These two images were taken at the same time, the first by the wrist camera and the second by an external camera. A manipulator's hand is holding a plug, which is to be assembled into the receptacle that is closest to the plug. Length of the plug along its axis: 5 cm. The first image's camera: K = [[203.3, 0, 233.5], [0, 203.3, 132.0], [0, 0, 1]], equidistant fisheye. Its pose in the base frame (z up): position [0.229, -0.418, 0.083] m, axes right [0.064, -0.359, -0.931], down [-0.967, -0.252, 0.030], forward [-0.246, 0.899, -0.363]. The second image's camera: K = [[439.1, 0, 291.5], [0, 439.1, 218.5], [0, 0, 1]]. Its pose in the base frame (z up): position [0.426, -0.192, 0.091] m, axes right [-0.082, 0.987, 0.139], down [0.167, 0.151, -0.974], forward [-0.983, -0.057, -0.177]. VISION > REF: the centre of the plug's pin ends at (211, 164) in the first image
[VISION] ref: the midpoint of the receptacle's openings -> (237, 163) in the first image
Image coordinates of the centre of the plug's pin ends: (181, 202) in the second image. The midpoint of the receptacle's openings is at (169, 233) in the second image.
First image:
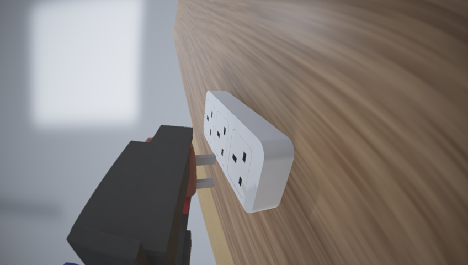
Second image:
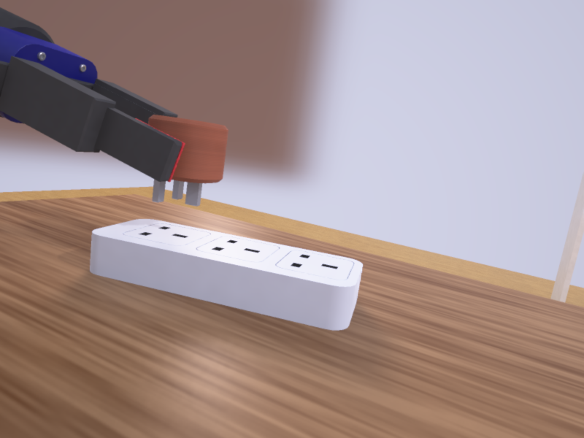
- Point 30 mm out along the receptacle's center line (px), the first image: (200, 166)
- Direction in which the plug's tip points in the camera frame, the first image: [0.93, -0.04, 0.36]
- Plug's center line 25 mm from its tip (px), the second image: (185, 162)
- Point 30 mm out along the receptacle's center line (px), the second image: (173, 185)
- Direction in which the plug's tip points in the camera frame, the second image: [-0.14, 0.98, 0.16]
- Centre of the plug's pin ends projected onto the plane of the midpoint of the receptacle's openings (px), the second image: (178, 234)
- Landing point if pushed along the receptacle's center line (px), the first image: (235, 162)
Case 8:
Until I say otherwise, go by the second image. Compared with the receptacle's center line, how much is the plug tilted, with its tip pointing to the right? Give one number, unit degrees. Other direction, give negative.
-0.4
